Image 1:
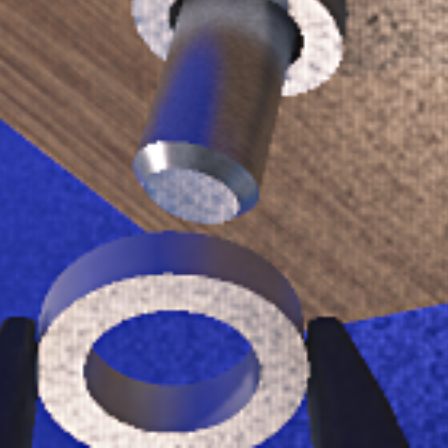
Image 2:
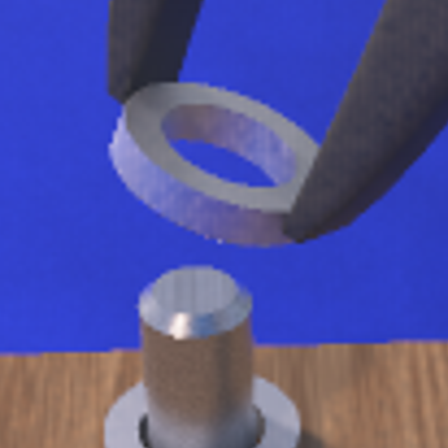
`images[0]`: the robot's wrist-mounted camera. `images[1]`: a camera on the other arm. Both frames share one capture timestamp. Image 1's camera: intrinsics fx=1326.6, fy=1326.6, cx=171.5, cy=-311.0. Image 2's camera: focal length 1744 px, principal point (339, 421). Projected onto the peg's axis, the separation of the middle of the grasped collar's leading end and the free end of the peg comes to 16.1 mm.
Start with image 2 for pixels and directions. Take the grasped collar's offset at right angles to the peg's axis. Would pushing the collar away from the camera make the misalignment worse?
Yes
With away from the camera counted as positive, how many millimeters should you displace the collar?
-1 mm
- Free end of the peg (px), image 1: (191, 196)
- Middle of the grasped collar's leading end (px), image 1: (172, 326)
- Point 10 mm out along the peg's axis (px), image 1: (169, 279)
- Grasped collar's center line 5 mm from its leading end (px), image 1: (172, 368)
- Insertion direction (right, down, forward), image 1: [0.25, -0.61, 0.75]
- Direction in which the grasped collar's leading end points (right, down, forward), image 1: [0.00, -0.41, 0.91]
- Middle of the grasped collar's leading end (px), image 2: (215, 181)
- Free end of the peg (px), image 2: (194, 290)
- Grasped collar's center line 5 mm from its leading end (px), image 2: (228, 148)
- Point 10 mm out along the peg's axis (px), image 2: (191, 226)
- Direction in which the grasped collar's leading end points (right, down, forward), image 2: [-0.36, 0.74, 0.57]
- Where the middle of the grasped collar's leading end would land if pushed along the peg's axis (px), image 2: (220, 286)
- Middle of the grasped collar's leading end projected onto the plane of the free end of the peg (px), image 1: (208, 186)
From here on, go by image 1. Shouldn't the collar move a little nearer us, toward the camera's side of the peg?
No
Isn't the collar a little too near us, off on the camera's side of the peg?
Yes
